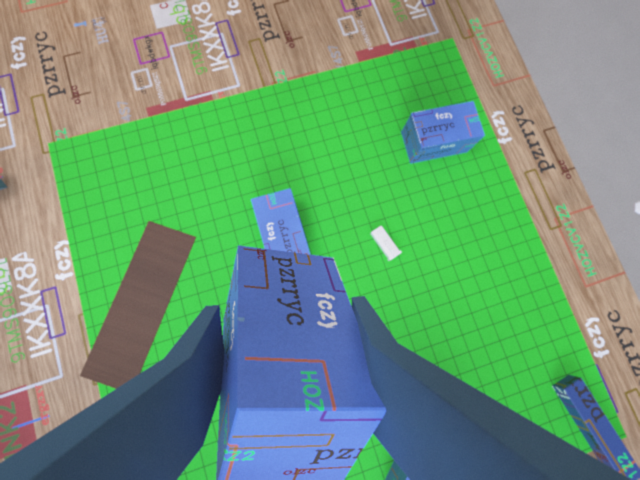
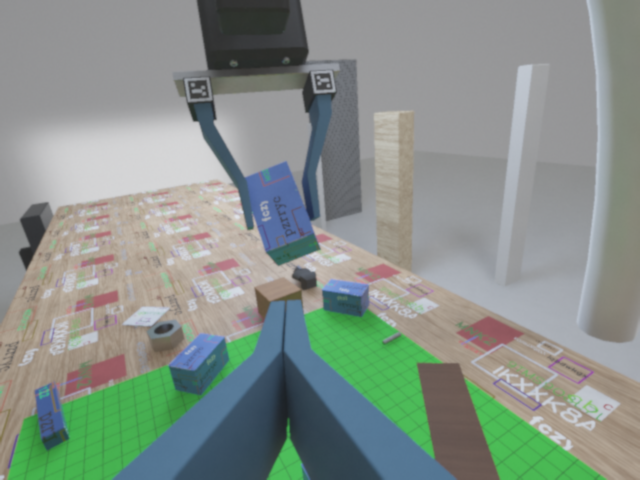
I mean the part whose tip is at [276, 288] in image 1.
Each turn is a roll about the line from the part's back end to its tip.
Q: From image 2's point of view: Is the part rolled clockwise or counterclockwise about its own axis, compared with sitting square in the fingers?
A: counterclockwise

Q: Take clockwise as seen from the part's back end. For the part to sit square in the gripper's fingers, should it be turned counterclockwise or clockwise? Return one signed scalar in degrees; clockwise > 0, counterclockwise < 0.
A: -17
